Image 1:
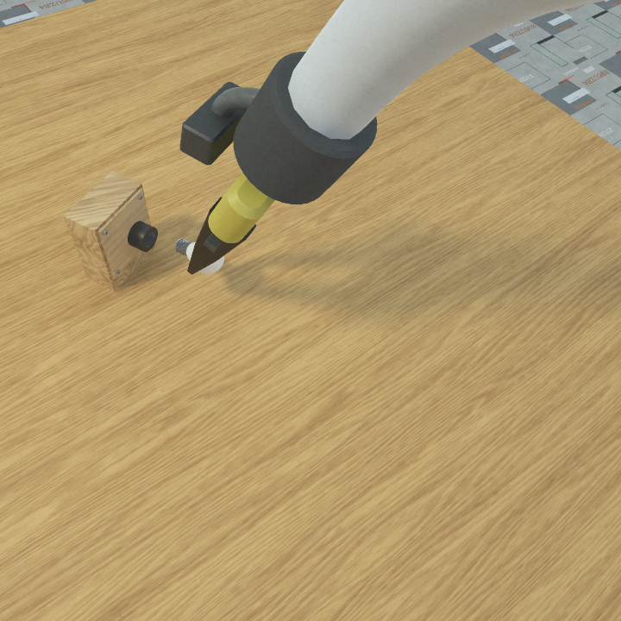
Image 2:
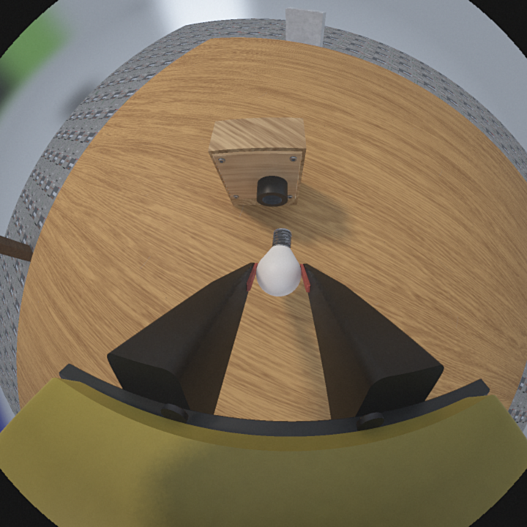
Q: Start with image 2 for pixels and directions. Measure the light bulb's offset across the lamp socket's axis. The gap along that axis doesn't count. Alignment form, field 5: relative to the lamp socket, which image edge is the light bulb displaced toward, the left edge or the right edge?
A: Right edge

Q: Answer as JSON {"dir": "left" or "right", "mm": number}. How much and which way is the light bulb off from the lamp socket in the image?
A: {"dir": "right", "mm": 9}

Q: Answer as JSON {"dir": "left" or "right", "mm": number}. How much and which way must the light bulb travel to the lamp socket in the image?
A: {"dir": "left", "mm": 9}

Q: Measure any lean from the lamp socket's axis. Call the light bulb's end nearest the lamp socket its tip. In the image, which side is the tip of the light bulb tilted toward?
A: Right

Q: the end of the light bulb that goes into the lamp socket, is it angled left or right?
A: right

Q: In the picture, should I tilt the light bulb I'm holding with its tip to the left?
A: Yes

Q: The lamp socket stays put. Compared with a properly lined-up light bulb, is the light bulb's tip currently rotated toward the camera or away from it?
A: The tip is rotated 9.5° away from the camera.

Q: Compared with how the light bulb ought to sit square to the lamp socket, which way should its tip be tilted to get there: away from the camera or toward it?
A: Toward it
